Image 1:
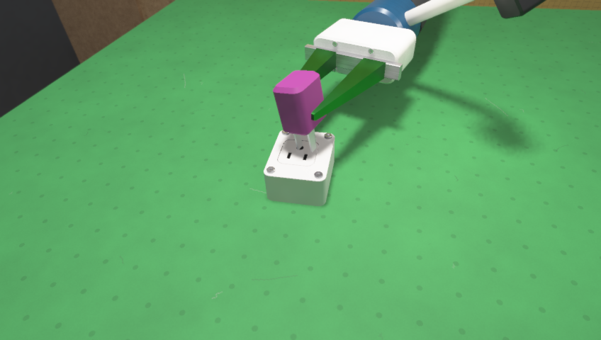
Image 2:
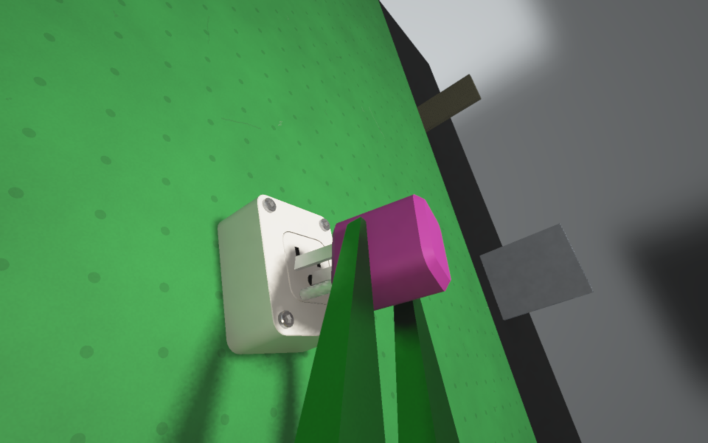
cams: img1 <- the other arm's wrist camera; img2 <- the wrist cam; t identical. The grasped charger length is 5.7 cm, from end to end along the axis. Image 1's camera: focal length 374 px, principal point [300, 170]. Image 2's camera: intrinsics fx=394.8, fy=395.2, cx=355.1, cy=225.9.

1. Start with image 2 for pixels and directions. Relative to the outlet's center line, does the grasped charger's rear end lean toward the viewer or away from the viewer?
Away
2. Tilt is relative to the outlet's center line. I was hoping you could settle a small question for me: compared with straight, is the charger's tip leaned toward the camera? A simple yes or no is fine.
Yes
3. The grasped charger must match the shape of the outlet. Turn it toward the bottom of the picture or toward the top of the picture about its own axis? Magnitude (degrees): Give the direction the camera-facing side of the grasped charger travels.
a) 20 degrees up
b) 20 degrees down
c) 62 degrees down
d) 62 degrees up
b
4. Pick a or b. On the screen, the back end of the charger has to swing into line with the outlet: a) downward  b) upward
b
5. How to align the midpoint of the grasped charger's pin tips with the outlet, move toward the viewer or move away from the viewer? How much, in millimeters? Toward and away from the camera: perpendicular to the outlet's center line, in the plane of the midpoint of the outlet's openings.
Away, 10 mm
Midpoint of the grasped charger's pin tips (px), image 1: [310, 145]
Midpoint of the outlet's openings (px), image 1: [298, 152]
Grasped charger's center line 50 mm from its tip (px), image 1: [297, 87]
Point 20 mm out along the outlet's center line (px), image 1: [297, 131]
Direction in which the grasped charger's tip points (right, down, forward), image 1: [0.20, 0.79, 0.58]
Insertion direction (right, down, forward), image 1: [0.04, 0.75, 0.66]
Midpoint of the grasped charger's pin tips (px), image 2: [303, 282]
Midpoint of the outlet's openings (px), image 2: [310, 268]
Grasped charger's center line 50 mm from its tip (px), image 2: [419, 244]
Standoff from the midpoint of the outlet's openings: 1 mm
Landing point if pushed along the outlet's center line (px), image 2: [300, 283]
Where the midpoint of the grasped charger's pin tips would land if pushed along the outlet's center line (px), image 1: [310, 146]
